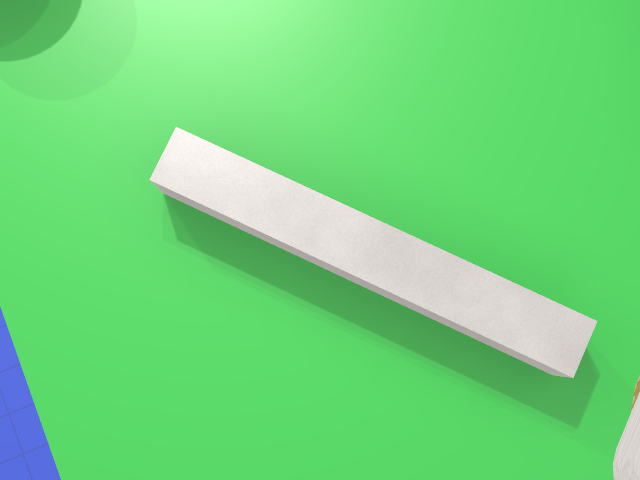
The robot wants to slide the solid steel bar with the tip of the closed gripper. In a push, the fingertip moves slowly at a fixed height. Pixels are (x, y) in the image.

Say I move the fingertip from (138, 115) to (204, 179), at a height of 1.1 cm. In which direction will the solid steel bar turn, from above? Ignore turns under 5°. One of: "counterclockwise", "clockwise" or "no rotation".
no rotation
